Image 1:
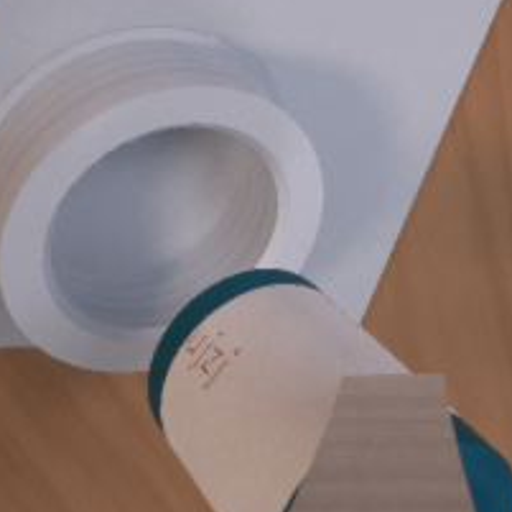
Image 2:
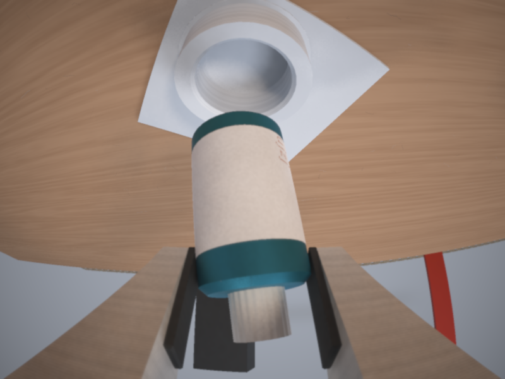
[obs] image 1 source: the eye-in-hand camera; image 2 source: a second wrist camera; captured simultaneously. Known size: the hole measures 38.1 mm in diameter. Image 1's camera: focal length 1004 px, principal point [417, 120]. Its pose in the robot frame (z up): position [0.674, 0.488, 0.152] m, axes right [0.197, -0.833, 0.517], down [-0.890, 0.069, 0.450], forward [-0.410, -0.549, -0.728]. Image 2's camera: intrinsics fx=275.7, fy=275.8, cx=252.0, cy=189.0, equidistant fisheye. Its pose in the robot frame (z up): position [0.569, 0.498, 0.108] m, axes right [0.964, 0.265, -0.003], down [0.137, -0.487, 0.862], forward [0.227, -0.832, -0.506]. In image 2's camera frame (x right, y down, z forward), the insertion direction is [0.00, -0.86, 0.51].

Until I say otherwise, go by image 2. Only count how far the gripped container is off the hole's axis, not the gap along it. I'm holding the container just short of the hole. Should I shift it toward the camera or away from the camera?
I should shift it away from the camera.
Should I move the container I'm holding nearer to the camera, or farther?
I should move it farther.
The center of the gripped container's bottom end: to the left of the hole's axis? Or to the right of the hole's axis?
Left
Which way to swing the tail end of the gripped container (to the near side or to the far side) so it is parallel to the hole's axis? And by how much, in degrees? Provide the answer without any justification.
Near side, 3.4 degrees
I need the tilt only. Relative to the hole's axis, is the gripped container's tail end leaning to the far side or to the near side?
Far side
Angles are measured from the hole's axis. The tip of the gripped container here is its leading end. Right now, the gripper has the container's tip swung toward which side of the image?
Left
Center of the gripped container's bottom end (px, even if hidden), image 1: [238, 353]
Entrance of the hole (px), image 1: [174, 237]
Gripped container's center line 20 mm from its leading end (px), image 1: [306, 431]
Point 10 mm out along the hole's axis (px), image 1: [196, 271]
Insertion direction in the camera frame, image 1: [-0.52, -0.45, 0.73]
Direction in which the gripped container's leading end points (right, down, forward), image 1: [-0.56, -0.31, 0.76]
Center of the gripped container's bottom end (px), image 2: [236, 137]
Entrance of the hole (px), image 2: [243, 84]
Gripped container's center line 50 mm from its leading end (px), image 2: [257, 302]
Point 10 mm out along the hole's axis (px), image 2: [242, 100]
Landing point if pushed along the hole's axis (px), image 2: [239, 82]
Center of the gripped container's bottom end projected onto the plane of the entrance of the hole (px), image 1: [171, 245]
